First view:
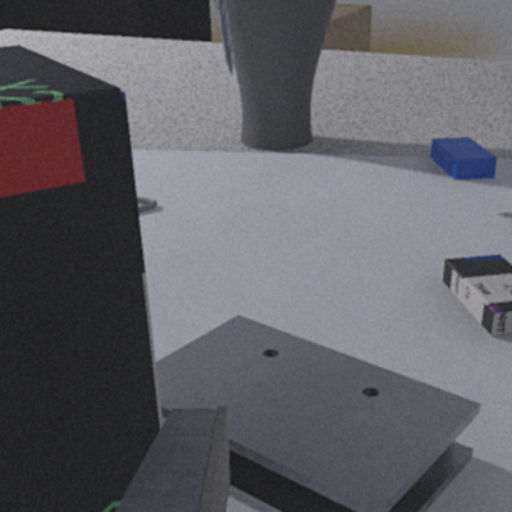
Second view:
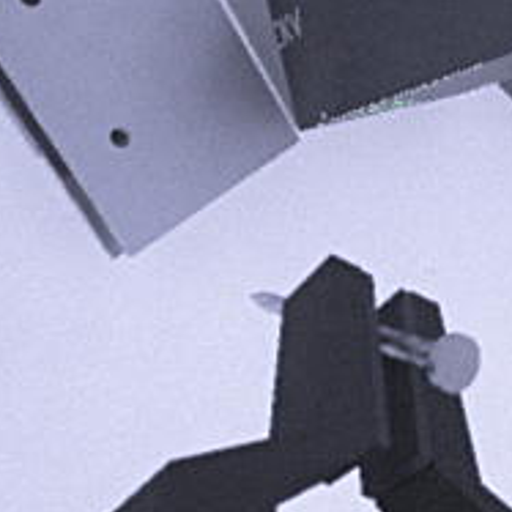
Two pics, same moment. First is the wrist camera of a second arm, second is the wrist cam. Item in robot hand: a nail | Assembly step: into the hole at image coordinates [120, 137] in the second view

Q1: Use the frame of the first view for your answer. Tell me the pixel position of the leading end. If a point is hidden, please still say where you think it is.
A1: [231, 74]
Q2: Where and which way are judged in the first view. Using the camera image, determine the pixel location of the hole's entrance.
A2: [271, 353]
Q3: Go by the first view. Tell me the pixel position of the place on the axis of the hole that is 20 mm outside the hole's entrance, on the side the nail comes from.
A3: [269, 285]
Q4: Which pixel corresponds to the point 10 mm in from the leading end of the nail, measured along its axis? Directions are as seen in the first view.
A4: [225, 32]
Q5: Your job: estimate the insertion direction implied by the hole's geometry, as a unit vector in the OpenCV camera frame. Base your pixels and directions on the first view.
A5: [0.00, 0.85, 0.53]
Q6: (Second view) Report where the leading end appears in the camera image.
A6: [251, 296]
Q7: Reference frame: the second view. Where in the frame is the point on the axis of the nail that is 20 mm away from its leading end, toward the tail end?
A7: [334, 323]
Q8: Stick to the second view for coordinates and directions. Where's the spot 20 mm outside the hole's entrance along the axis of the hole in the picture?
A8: [150, 118]
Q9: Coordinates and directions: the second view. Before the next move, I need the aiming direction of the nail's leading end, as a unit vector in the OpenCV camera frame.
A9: [-0.48, -0.16, 0.86]
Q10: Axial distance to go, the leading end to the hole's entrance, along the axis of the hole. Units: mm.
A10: 65.2 mm
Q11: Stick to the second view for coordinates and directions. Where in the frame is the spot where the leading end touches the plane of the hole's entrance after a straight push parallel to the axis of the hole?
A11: [119, 294]
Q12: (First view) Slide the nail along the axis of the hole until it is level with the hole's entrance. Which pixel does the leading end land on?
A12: [240, 302]
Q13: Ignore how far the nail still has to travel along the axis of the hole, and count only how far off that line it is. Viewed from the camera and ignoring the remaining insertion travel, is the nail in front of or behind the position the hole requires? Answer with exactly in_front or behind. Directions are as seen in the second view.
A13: in_front
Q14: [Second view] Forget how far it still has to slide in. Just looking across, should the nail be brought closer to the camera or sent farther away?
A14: farther away
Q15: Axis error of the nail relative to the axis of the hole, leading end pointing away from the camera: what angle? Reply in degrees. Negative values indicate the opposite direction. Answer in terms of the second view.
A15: -1
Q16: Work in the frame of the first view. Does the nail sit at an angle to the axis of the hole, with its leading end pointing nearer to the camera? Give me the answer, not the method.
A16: Yes
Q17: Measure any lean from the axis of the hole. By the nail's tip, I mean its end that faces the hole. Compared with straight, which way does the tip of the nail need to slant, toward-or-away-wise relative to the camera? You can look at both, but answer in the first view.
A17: Away from the camera
